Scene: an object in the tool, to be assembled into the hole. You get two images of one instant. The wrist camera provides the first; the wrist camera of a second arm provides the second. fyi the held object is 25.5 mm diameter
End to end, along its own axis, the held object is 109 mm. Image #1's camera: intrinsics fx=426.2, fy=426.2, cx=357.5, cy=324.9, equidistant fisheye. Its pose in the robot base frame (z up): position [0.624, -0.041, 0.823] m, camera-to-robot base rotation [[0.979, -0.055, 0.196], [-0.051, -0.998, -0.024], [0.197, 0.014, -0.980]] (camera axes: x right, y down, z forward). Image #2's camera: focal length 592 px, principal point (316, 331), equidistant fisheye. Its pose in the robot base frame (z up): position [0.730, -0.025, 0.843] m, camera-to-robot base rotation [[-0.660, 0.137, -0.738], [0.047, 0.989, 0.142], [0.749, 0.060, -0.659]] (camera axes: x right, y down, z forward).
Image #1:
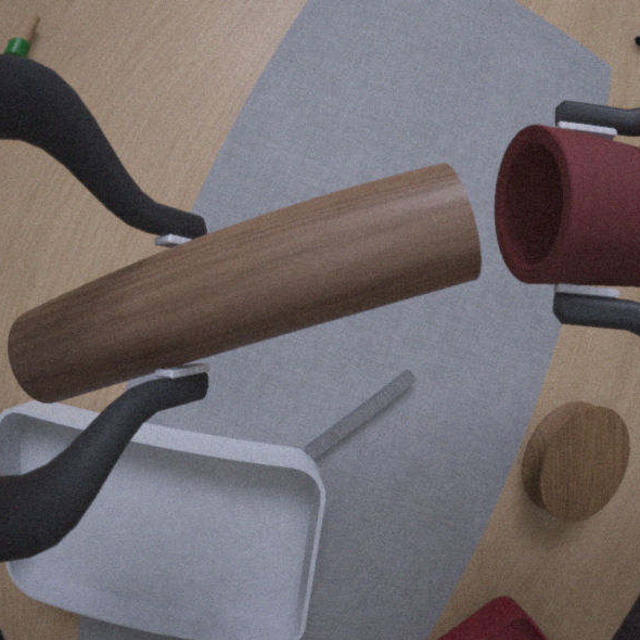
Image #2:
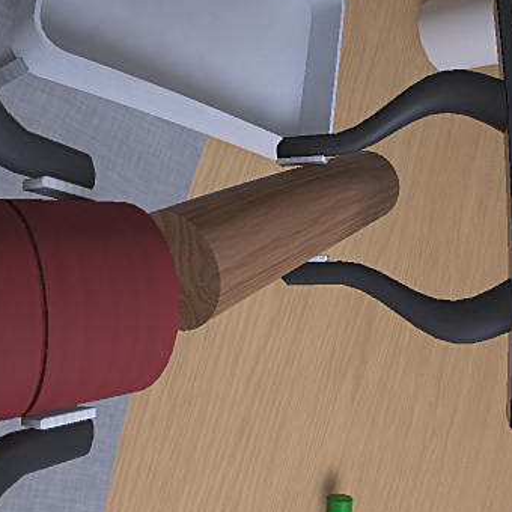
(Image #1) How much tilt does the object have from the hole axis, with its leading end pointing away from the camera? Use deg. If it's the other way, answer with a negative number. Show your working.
If it were straight, the object would be seen about 70° from end-on
It's seen about 76° from end-on
Its back end leans 76 - 70 = 6° farther from the camera, so its leading end points closer to the camera
Answer: -6

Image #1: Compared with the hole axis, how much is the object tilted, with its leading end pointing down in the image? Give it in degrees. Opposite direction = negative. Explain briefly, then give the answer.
Leading end at (458, 221)
50 mm back along its center line: (231, 288)
If it were straight, that would be at (213, 220)
The difference has a component of 70.3 px down in the image
At about 4.81 px/mm, that's 70.3 / 4.81 = 14.6 mm
Its back end leans asin(14.6 / 50) = 17° that way, so its leading end points up in the image
Answer: -17

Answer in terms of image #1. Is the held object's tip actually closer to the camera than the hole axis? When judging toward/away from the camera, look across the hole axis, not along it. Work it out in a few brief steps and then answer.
Image #1: leading end at (458, 221), hole at (526, 203)
Image #2: leading end at (169, 272), hole at (120, 297)
Let g be the gap along the axis, d the offset away from image #1's camera, and s the offset downward in image #1
s ≈ 4.9 mm
In image #1 it looks 14.0 mm out along the axis: 0.87 g + 0.49 d - 0.01 s = 14.0
In image #2 it looks 10.3 mm out along the axis: 0.83 g - 0.55 d - 0.12 s = 10.3
Solving: g = 14.8 mm, d = 2.5 mm
Answer: no

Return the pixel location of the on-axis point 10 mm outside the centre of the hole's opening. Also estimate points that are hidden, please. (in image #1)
(484, 199)

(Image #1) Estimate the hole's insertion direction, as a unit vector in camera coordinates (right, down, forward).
[0.99, -0.02, 0.12]

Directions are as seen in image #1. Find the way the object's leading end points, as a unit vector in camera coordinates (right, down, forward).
[0.96, -0.27, -0.05]

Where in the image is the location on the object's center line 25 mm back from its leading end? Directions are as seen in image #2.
(235, 241)

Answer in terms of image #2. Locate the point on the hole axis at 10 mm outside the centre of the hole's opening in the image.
(162, 294)

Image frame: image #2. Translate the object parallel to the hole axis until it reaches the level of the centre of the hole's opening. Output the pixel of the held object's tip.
(108, 275)

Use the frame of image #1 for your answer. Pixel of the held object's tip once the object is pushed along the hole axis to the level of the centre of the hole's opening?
(520, 225)
